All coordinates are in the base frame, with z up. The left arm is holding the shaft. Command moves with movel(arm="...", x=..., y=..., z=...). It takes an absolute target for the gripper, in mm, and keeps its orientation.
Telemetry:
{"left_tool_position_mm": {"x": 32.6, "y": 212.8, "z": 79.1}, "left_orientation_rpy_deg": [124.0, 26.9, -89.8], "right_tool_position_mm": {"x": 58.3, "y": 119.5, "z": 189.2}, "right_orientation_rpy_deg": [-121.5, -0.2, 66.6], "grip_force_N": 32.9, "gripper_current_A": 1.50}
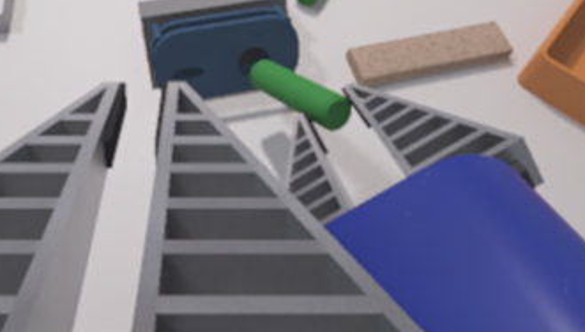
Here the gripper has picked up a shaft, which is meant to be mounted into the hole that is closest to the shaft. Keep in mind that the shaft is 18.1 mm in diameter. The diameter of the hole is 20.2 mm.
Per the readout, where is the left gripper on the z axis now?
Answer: 79.1
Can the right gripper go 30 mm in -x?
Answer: movel(arm="right", x=28.3, y=119.5, z=189.2)
